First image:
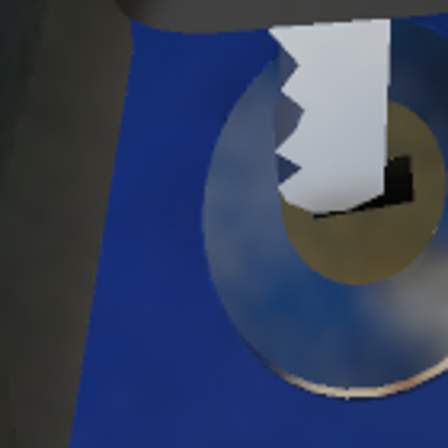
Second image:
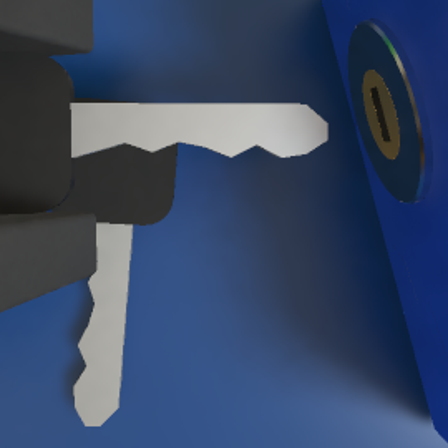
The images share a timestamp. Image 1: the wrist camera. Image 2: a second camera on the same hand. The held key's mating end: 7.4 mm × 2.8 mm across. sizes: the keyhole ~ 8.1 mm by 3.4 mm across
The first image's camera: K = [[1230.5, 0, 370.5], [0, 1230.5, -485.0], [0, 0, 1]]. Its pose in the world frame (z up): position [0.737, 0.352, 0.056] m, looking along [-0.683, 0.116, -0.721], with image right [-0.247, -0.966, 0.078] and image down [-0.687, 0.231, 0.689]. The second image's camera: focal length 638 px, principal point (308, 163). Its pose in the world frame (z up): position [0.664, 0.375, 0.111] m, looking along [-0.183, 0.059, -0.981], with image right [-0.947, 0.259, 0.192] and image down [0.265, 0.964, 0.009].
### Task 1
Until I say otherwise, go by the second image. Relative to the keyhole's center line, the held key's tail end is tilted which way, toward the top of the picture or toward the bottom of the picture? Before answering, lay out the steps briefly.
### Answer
Leading end at (325, 132)
30 mm back along its center line: (97, 133)
If it were straight, that would be at (106, 191)
The difference has a component of 58.7 px toward the top of the picture
At about 7.8 px/mm, that's 58.7 / 7.8 = 7.5 mm
Its tail end leans asin(7.5 / 30) = 14° that way, so its leading end points toward the bottom of the picture
Answer: Up
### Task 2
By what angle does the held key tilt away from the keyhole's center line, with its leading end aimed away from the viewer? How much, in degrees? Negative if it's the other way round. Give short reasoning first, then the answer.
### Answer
If it were straight, the held key would be seen about 77° from end-on
It's seen about 76° from end-on
Its tail end leans 77 - 76 = 1° toward the viewer, so its leading end points away from the viewer
Answer: 1
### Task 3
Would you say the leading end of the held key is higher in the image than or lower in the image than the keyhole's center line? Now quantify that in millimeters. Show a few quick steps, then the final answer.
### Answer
Leading end at (325, 132), keyhole at (380, 114)
Gap along the axis ≈ 9.2 mm
Pushed straight in, it lands at (387, 115)
Its miss has a component of 2.2 px toward the bottom of the picture
Scale that way ≈ 7.02 px/mm
Offset = 2.2 / 7.02 = 0.3 mm
Answer: 0.3 mm lower
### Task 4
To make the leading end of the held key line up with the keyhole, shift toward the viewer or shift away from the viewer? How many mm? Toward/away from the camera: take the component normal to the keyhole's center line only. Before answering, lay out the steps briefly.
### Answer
The second image: leading end at (325, 132), keyhole at (380, 114)
The first image: leading end at (329, 190), keyhole at (362, 186)
Let g be the gap along the axis, d the offset away from the second image's camera, and s the offset downward in the second image
s ≈ 0.3 mm
In the second image it looks 7.9 mm out along the axis: 0.95 g + 0.31 d = 7.9
In the first image it looks 1.4 mm out along the axis: 0.37 g + 0.76 d + 0.53 s = 1.4
Solving: g = 9.3 mm, d = -2.9 mm
Answer: 2.9 mm away
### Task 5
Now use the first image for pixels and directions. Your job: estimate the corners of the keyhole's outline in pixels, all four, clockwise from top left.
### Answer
(312, 172), (410, 154), (414, 202), (314, 219)
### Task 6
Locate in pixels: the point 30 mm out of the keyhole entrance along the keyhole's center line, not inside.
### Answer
(240, 34)
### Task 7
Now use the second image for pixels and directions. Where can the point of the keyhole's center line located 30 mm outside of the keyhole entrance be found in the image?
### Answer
(176, 170)
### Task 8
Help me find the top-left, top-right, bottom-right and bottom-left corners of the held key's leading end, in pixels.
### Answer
(323, 124), (327, 123), (328, 139), (323, 140)
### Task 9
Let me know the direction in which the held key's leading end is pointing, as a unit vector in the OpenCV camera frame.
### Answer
[0.98, -0.01, 0.21]
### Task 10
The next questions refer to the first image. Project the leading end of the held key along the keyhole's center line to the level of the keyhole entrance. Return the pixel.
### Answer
(362, 227)
